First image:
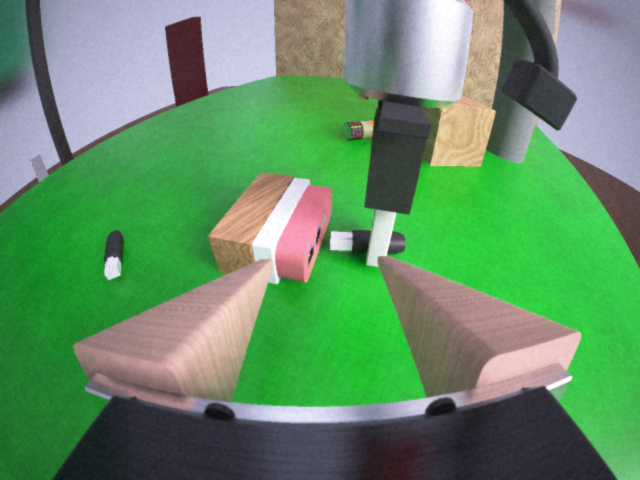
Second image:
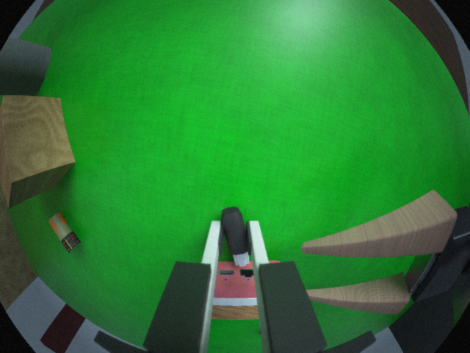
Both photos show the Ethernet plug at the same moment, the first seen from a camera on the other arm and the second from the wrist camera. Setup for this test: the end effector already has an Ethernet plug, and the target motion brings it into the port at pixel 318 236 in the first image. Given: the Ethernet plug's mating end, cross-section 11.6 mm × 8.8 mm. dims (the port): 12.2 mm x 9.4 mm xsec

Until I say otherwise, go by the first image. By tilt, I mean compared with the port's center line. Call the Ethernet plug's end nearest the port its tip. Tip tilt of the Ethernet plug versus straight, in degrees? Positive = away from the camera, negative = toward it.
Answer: -8°
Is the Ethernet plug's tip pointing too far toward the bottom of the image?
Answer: Yes
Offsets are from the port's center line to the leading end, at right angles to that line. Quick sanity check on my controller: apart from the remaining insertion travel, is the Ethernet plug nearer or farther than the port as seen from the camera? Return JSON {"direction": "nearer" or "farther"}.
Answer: {"direction": "farther"}
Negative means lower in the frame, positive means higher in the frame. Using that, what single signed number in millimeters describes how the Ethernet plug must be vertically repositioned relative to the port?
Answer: +1.2 mm
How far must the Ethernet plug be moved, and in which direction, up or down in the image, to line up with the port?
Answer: 1.2 mm up
